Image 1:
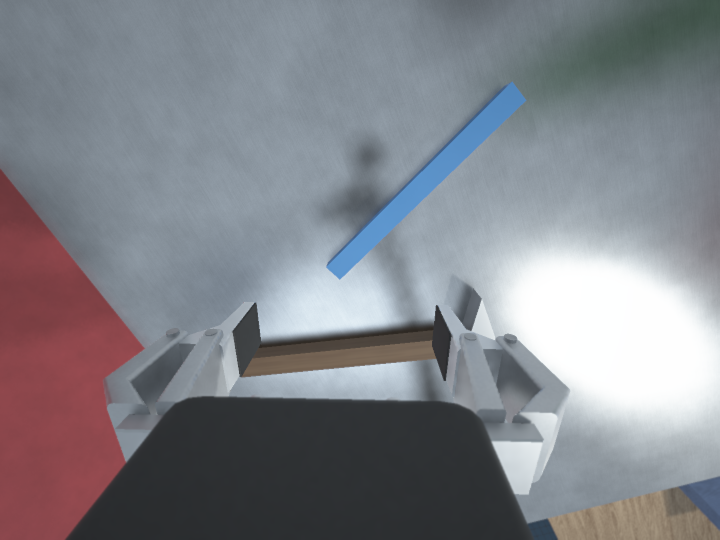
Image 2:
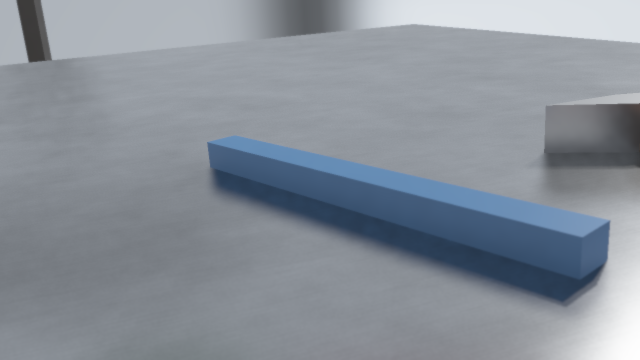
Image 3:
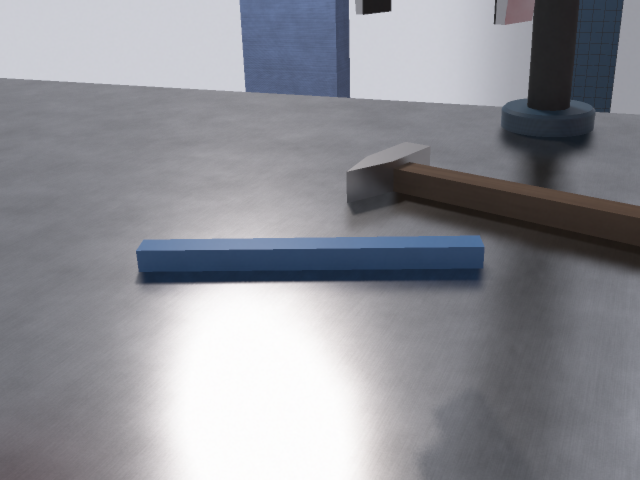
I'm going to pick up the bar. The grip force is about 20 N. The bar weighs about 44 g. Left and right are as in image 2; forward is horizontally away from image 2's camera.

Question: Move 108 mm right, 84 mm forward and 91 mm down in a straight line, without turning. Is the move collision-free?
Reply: Yes.
